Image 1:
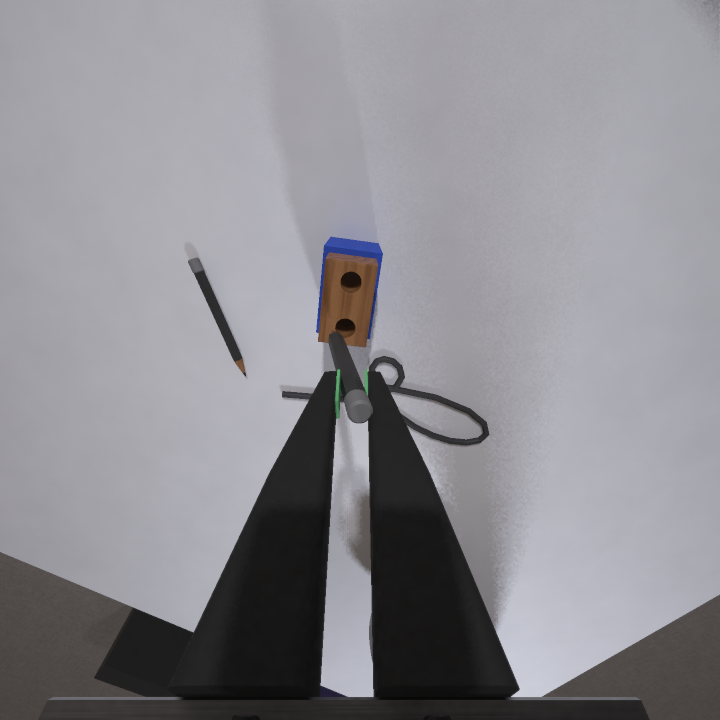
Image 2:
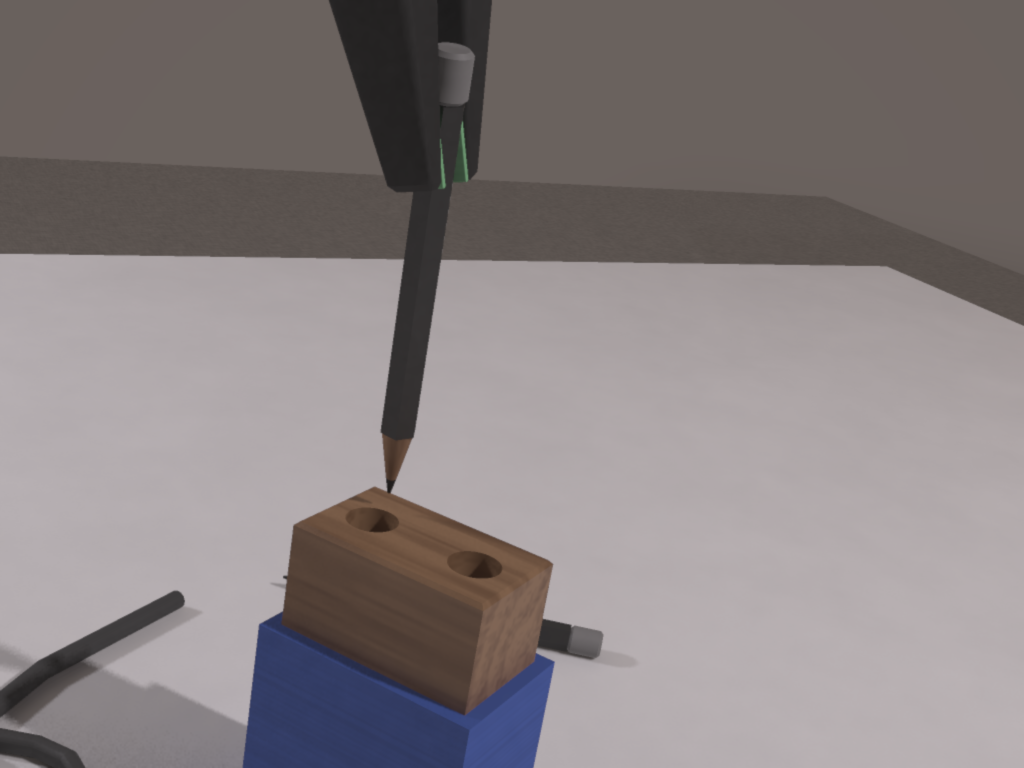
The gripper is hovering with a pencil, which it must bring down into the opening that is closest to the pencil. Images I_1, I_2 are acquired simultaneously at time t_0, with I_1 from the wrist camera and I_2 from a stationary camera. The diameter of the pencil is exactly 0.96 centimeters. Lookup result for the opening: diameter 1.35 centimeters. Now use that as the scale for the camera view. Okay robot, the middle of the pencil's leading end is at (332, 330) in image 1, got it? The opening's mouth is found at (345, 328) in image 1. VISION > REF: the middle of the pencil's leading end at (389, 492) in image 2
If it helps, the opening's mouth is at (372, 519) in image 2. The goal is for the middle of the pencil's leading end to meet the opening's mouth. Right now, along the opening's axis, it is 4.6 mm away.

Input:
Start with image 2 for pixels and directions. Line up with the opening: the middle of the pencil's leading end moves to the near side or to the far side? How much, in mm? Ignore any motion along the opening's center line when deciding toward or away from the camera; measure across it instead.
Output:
near side, 7 mm
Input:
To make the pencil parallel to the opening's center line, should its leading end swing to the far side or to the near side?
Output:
near side
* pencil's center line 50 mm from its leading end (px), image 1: (340, 355)
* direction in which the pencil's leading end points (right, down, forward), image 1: [-0.16, -0.33, 0.93]
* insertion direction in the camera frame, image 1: [0.00, -0.40, 0.92]
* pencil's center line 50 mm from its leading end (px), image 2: (414, 319)
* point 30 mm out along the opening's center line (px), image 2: (388, 409)
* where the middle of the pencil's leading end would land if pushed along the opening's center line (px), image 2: (386, 508)
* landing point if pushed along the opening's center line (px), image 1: (333, 328)
